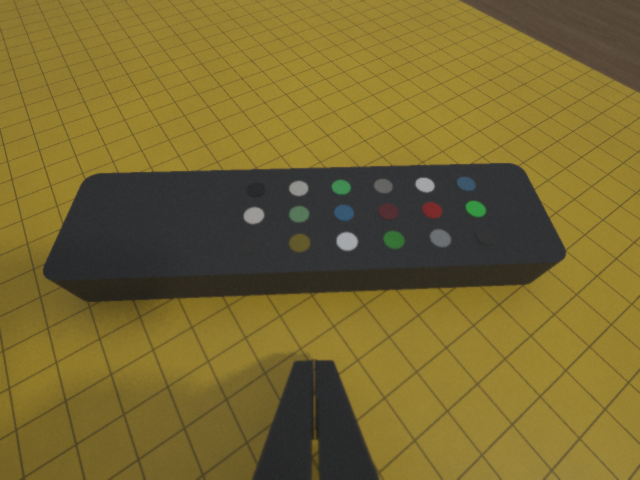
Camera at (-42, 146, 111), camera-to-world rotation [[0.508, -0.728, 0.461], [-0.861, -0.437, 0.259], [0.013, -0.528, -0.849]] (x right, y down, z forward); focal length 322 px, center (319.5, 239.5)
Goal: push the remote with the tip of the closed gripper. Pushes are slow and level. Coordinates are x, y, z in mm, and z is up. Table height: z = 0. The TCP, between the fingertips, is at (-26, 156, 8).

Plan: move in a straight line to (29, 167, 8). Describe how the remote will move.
It slides, and turns counterclockwise by about 20° (seen from above).

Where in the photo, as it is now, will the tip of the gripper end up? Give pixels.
(362, 221)

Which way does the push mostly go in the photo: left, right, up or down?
up

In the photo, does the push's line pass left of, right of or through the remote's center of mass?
Right of it

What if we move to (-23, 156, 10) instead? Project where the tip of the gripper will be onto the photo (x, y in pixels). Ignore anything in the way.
(318, 354)
